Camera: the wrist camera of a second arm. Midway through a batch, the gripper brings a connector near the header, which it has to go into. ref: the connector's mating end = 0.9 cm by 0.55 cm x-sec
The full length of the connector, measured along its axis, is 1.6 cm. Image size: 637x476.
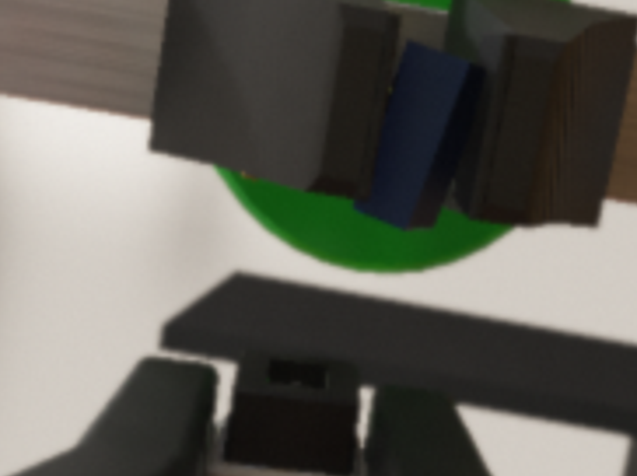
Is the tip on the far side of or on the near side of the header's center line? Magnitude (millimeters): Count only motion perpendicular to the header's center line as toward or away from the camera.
3.7 mm to the near side
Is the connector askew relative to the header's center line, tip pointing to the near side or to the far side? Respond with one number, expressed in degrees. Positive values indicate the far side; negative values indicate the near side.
-0.5
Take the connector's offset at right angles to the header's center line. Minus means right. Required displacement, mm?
6.9 mm
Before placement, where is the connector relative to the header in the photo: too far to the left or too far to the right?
It's too far to the right.
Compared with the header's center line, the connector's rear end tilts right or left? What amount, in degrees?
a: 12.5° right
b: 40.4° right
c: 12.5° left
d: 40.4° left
a
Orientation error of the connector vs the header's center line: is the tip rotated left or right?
Left
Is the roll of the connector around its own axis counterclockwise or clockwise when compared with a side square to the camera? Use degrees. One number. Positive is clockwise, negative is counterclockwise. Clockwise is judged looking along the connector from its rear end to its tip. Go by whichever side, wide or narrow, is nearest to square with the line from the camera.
16.2
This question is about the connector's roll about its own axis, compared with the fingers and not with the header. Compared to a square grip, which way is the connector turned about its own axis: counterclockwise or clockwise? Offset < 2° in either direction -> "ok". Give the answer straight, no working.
Clockwise
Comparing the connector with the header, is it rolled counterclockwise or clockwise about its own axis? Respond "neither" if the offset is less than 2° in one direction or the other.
Clockwise
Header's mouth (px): [298, 373]
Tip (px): [393, 220]
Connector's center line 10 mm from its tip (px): [431, 117]
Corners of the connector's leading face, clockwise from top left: [350, 209], [381, 209], [433, 230], [405, 231]
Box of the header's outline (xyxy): [266, 358, 328, 389]
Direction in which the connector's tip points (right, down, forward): [-0.34, 0.92, 0.18]
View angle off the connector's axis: 83.6°
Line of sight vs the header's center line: 75.7°
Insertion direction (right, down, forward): [-0.13, 0.97, 0.20]
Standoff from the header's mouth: 16.6 mm
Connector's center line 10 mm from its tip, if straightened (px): [408, 111]
